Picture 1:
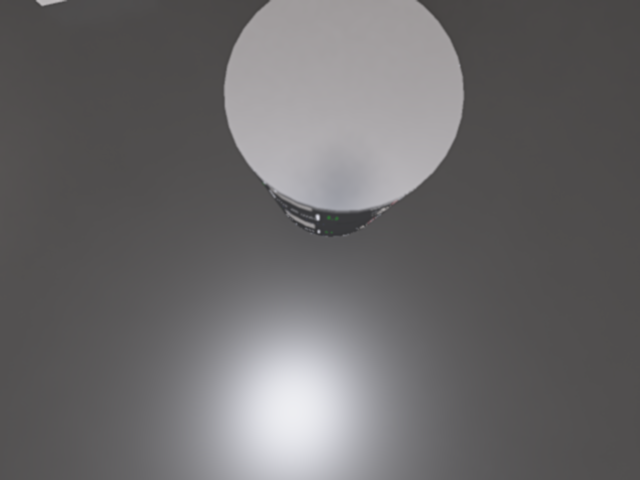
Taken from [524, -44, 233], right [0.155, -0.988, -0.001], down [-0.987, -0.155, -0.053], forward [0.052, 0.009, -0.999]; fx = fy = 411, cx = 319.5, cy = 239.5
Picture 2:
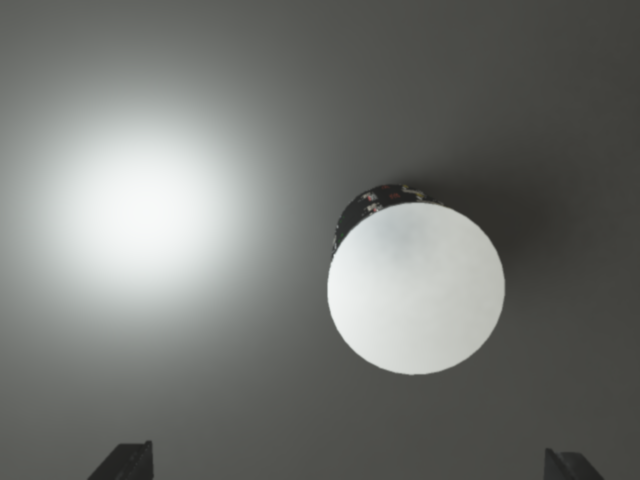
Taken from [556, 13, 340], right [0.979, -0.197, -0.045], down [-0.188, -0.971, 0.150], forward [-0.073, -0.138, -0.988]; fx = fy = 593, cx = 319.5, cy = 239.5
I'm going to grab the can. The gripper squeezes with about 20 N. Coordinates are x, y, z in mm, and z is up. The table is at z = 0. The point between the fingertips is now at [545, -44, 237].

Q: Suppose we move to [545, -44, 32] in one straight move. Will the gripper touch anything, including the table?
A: Yes
